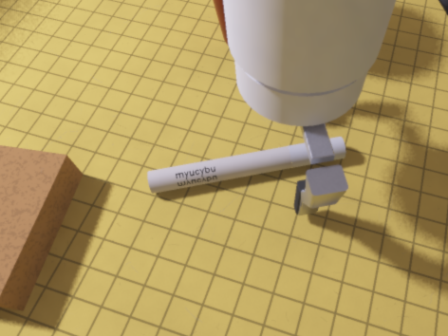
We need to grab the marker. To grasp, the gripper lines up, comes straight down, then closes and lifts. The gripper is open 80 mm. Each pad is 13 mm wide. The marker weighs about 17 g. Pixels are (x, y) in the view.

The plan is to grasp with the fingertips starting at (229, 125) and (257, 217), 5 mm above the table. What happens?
It's held firmly, and lifts cleanly.
